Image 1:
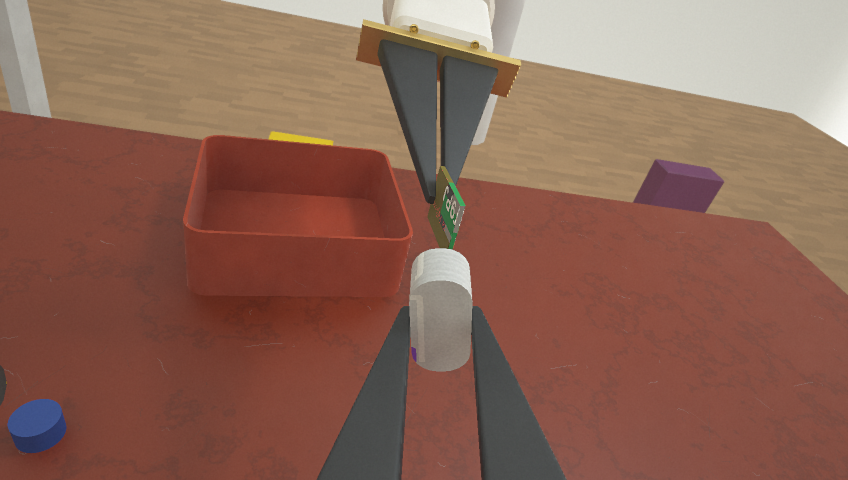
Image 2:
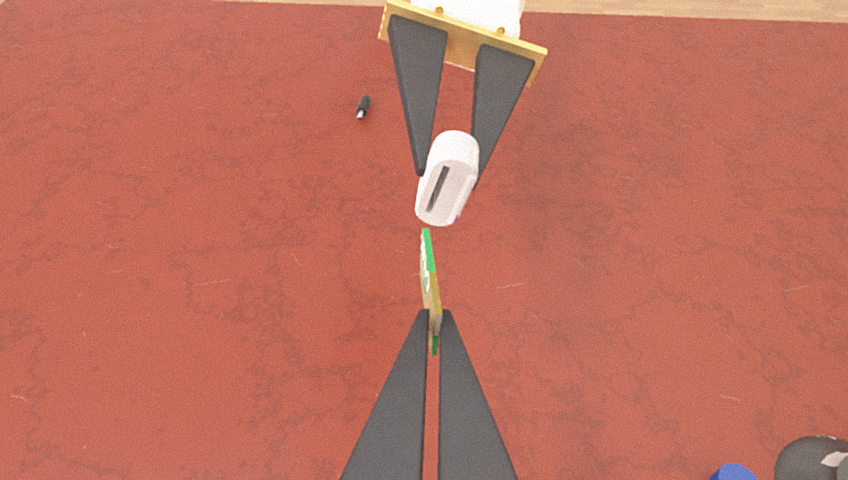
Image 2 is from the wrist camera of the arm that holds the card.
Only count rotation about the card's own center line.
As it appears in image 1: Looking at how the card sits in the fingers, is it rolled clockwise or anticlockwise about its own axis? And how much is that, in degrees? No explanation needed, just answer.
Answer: Anticlockwise, 2 degrees
